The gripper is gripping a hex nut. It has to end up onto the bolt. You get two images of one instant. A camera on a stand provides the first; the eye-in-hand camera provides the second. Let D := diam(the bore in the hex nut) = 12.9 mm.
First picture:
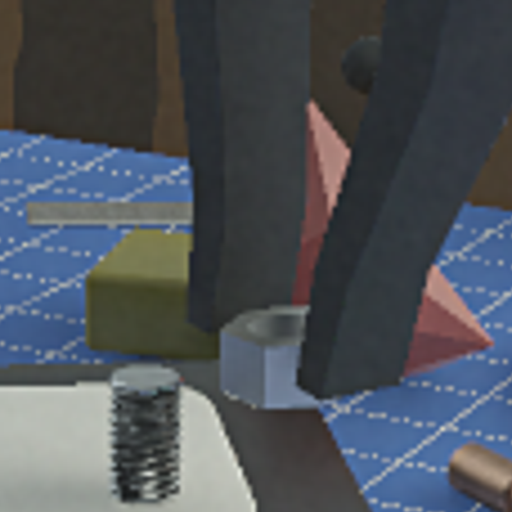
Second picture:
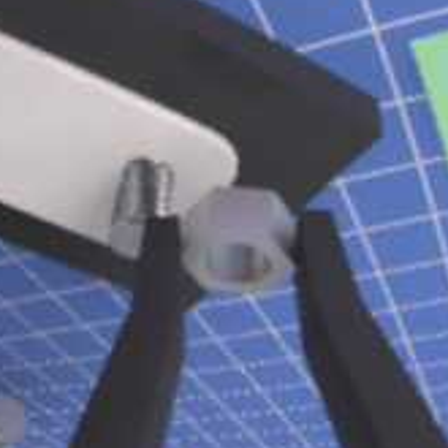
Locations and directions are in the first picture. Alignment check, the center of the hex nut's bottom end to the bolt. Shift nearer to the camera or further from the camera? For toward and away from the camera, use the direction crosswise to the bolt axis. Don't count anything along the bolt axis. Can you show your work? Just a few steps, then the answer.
The first picture: leading end at (290, 388), bolt at (146, 376)
The second picture: leading end at (241, 219), bolt at (134, 242)
Let g be the gap along the axis, d the offset away from the first picture's camera, and s the offset to the right in the first picture
s ≈ 23.0 mm
In the first picture it looks -1.5 mm out along the axis: 0.95 g + 0.32 d - 0.01 s = -1.5
In the second picture it looks 19.0 mm across the axis (right is positive): -0.89 d + 0.46 s = 19.0
Solving: g = 1.8 mm, d = -9.5 mm
So: Further

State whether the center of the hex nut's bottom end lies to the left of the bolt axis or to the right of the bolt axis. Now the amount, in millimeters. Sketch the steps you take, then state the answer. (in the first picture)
Leading end at (290, 388), bolt at (146, 376)
Gap along the axis ≈ 1.9 mm
Pushed straight on, it lands at (290, 400)
Its miss has a component of 144.7 px to the right
Scale that way ≈ 6.29 px/mm
Offset = 144.7 / 6.29 = 23.0 mm
So: Right, 23.0 mm

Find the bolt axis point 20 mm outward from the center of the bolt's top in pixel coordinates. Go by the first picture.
(147, 255)

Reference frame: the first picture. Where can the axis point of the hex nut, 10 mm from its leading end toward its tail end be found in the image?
(289, 327)

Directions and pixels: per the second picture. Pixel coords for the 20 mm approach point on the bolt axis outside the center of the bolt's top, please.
(119, 324)

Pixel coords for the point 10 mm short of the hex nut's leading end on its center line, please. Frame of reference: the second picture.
(236, 263)

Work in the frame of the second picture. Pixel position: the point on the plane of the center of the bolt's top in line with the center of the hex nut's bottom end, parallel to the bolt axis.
(241, 212)

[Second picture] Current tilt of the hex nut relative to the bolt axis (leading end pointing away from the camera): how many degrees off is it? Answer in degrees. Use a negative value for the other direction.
-2
